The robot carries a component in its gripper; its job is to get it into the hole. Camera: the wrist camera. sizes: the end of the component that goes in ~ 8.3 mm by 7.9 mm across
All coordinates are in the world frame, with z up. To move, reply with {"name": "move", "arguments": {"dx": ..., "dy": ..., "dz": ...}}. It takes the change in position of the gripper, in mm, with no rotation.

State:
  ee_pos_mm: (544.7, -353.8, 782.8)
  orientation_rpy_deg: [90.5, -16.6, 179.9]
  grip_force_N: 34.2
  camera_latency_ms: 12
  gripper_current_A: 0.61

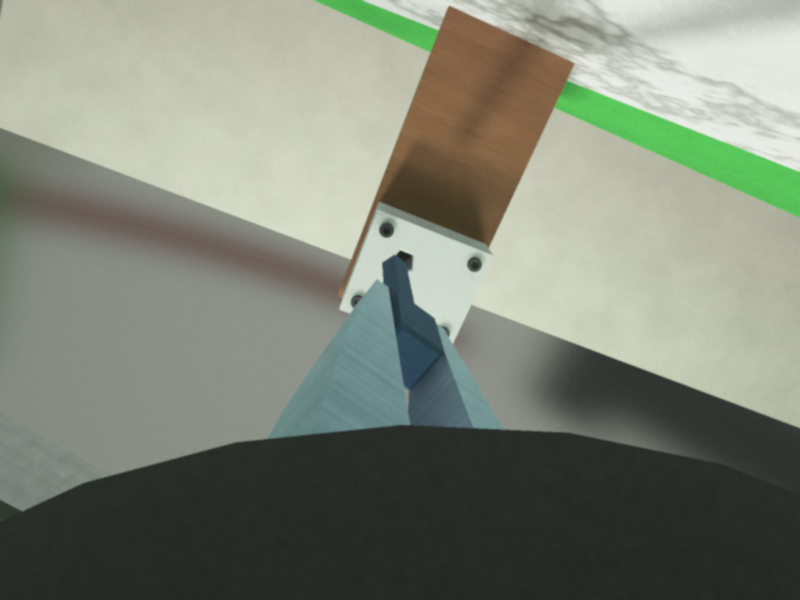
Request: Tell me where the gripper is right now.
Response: (544.7, -353.8, 782.8)

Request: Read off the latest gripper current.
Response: 0.61 A

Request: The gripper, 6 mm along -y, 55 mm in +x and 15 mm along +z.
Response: {"name": "move", "arguments": {"dx": 55.0, "dy": -6.0, "dz": 15.0}}
